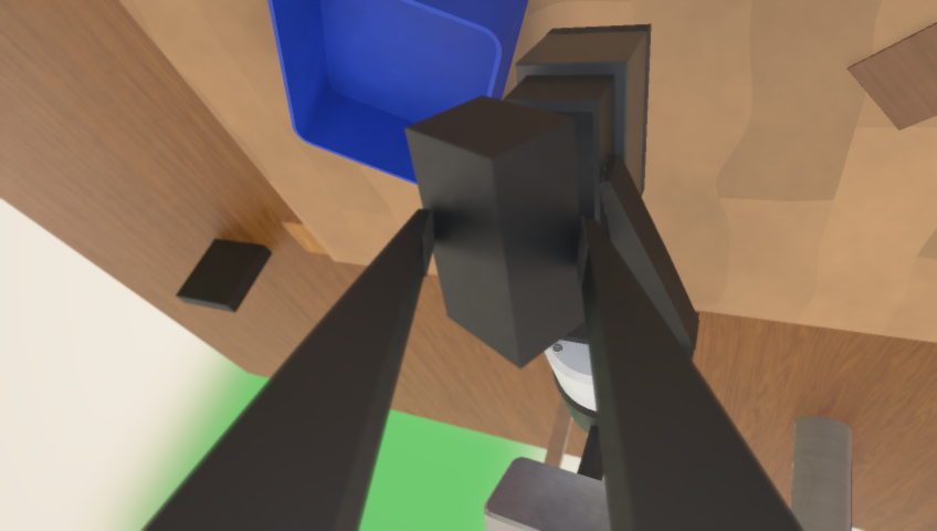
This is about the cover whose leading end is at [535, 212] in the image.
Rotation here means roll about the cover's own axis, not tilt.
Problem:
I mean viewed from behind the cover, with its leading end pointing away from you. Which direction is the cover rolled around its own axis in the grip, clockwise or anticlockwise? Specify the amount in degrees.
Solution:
14° anticlockwise

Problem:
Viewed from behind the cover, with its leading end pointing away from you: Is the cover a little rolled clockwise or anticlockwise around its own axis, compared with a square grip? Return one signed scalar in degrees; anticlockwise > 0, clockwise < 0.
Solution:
14

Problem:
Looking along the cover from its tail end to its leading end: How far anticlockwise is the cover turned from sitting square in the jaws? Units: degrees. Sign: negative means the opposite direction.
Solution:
14
